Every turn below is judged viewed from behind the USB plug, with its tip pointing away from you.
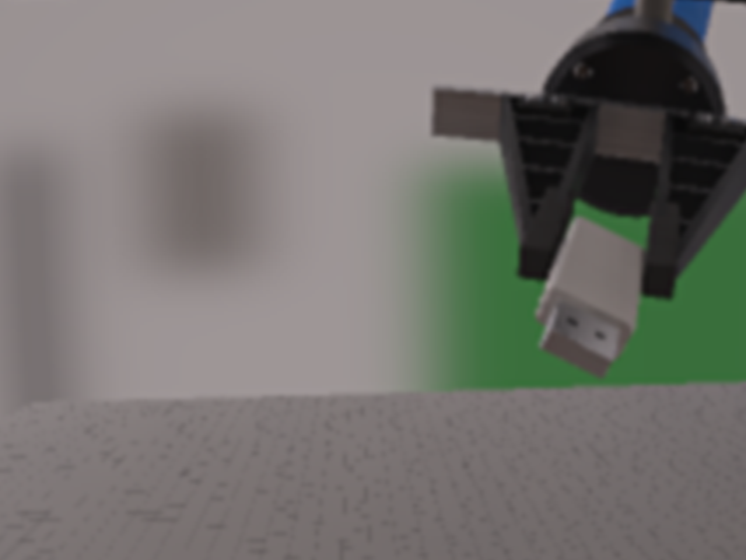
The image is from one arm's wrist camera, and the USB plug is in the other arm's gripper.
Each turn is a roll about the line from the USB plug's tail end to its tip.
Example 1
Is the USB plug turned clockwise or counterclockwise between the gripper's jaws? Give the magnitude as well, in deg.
counterclockwise, 20°
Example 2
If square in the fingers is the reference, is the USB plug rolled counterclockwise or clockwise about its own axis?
counterclockwise
